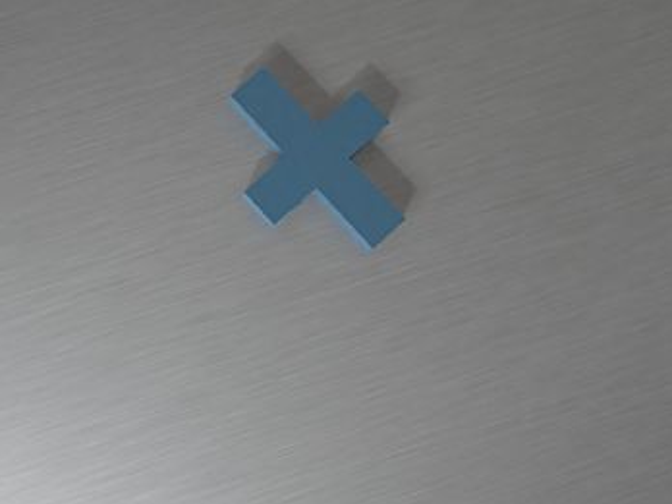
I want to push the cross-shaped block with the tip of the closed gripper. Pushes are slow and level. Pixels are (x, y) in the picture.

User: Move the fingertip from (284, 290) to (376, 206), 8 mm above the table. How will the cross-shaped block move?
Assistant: It slides, and turns counterclockwise by about 25° (seen from above).
